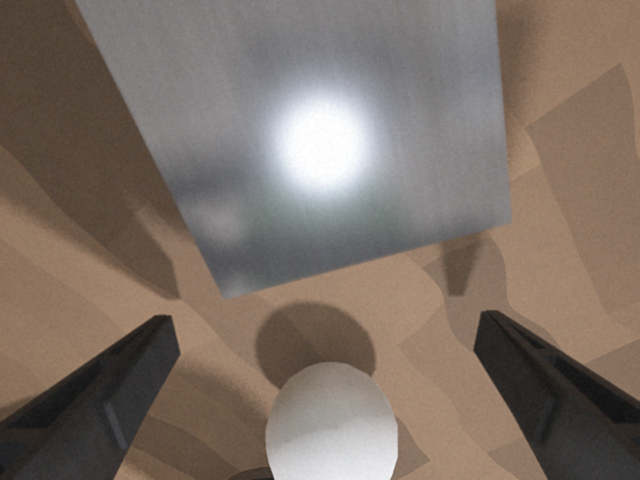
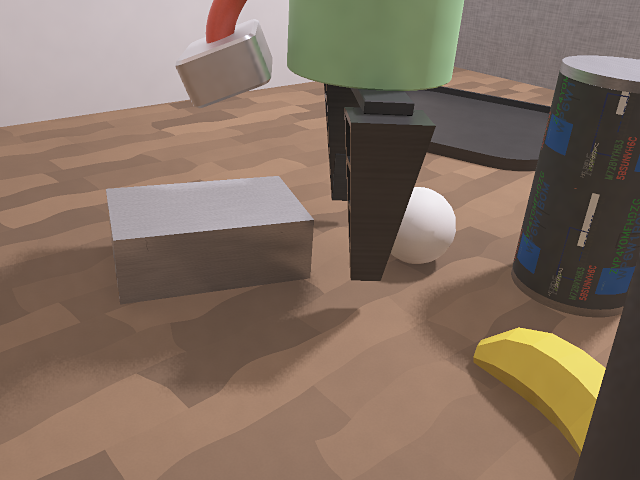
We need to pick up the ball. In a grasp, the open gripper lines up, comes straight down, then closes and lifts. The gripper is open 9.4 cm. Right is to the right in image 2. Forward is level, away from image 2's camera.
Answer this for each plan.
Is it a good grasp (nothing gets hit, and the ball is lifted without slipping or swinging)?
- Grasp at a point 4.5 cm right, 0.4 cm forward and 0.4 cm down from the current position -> Yes
